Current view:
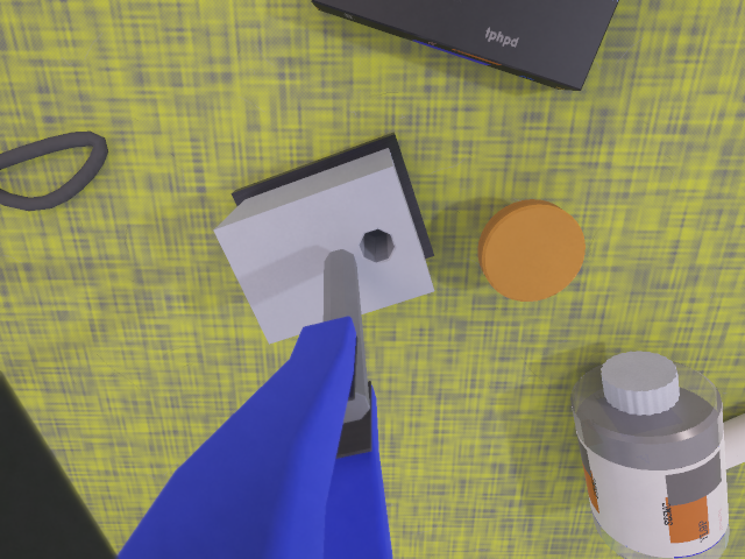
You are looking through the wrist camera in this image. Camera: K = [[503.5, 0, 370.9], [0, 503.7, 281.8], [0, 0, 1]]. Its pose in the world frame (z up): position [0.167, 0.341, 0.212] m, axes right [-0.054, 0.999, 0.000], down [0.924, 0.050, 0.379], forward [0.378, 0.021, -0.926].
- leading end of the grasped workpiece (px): (340, 262)
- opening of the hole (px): (376, 246)
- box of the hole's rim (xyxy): [359, 230, 394, 262]
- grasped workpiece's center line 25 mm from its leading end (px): (342, 309)
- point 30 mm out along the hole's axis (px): (378, 280)
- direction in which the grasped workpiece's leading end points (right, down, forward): [-0.07, -0.55, 0.83]
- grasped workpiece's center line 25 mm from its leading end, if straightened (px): (335, 294)
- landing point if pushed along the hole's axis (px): (342, 253)
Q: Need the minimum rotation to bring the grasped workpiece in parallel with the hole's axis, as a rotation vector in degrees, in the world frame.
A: [5, -11, 0]
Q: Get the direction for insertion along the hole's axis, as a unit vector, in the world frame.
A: [0.00, 0.00, -1.00]
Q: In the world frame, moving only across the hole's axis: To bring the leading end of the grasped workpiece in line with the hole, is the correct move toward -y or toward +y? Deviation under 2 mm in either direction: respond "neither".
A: +y
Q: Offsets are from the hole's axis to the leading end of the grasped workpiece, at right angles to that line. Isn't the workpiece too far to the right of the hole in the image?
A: No
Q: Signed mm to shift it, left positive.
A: -11.5 mm
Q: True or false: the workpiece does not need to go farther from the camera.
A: True
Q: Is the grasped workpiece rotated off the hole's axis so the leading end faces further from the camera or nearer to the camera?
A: nearer
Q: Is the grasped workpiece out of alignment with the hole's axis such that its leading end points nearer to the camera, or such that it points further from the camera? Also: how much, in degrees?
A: 11° nearer
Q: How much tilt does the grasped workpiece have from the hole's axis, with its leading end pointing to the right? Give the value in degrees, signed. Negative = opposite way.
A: -5
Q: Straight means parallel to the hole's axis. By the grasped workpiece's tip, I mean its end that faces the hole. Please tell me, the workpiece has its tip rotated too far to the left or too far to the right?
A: Too far to the left.
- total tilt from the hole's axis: 12°
